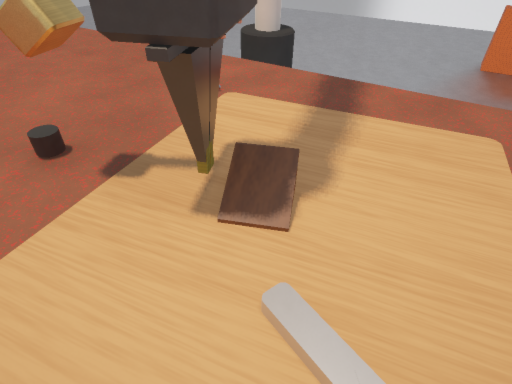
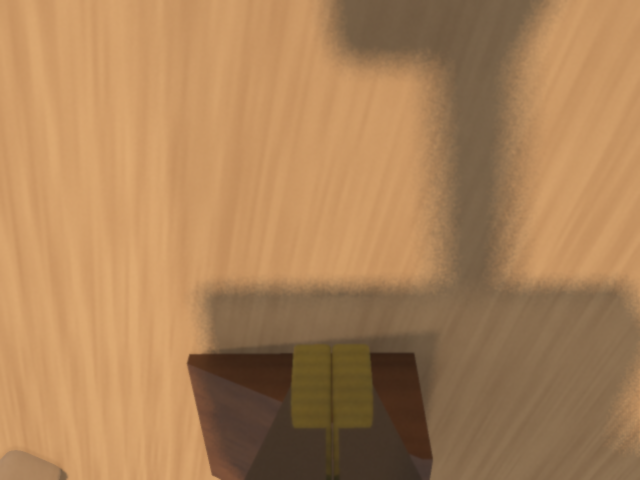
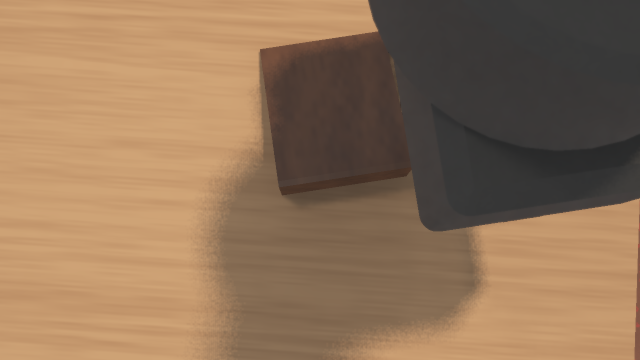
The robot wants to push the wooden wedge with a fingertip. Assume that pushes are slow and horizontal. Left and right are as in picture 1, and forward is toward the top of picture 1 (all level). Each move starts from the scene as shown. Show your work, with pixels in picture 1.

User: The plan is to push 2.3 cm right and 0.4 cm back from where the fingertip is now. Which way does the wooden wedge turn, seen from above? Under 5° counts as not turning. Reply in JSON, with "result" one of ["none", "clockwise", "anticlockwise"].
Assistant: Center of mass: [262, 182]
Path: [206, 167] to [240, 171]
The line of the push goes through the center of mass.
That leaves almost no lever to turn it.
Answer: {"result": "none"}

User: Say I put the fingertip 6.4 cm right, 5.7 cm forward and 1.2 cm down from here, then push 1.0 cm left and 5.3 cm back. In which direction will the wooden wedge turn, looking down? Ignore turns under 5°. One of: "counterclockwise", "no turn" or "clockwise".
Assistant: Center of mass: [262, 182]
Path: [292, 143] to [284, 180]
Looking along the push, its line passes 1.4 cm left of the center of mass.
Pushing on the left turns it clockwise.
Answer: clockwise
